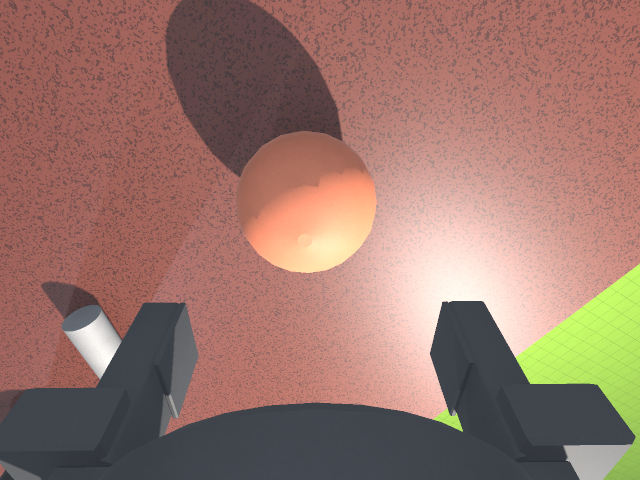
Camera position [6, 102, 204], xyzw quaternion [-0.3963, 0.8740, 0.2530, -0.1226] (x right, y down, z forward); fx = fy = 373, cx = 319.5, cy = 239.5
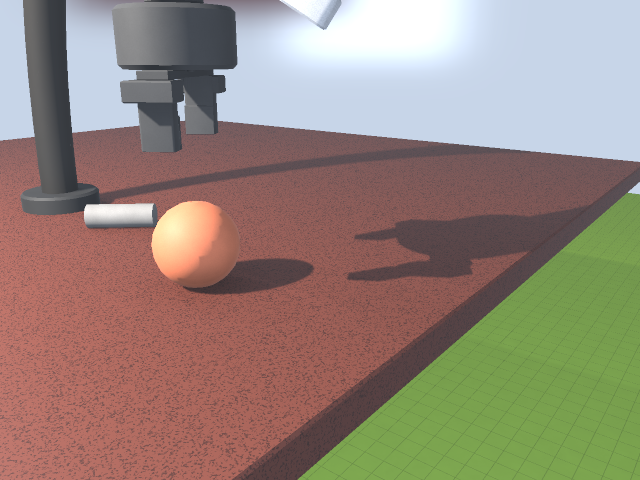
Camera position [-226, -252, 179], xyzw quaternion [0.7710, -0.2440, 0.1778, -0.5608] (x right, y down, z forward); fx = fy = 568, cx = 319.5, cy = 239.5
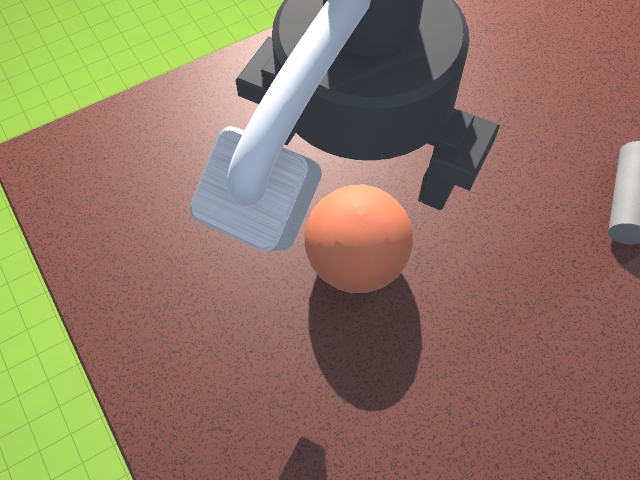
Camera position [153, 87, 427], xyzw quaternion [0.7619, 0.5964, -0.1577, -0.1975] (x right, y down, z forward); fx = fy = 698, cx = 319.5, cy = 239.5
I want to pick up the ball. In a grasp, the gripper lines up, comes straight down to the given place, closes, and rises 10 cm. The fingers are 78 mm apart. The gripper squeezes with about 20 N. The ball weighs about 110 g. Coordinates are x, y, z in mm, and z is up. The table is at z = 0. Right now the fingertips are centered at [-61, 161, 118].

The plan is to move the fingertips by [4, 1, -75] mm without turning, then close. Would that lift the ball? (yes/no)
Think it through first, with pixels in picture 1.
Open fingertips: [226, 212] and [387, 212]
Their height above the table: 43 mm
Way in: clear.
The fingers overlap it by 26 mm from their tips.
Width at the pads: 66 mm
Once gripped, the pads press on it about 10° from head-on.
Weight: about 110 g
Center of mass: [306, 203], 1 mm horizontally from the middle of where it's gripped
The pads can hold that.
Answer: yes
